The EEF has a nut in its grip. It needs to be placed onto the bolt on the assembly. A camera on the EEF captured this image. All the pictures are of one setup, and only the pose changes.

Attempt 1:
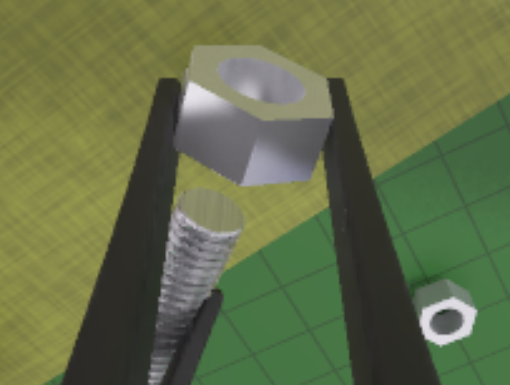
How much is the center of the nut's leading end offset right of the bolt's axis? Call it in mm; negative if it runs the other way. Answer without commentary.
-0.4
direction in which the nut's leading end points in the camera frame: [-0.26, 0.85, 0.45]

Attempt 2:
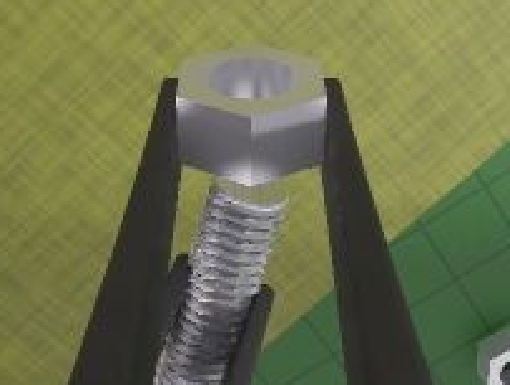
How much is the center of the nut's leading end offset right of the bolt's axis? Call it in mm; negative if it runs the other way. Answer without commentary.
-2.2
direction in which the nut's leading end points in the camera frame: [0.01, 0.89, 0.46]

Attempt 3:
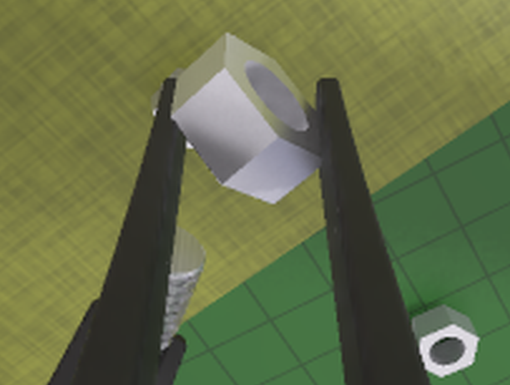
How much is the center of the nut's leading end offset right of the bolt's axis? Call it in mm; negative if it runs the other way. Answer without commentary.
+2.3
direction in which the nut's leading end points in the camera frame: [-0.70, 0.62, 0.34]

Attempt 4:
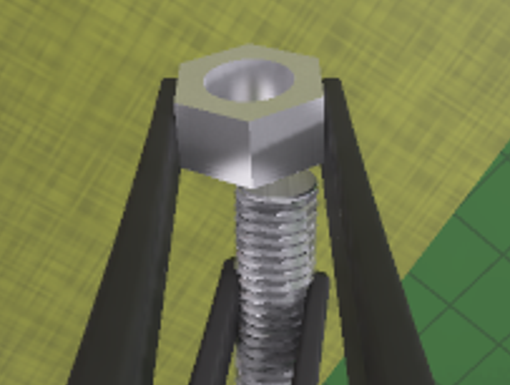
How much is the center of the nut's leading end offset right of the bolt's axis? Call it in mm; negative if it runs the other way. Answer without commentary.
-4.5
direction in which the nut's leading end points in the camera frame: [0.06, 0.88, 0.47]
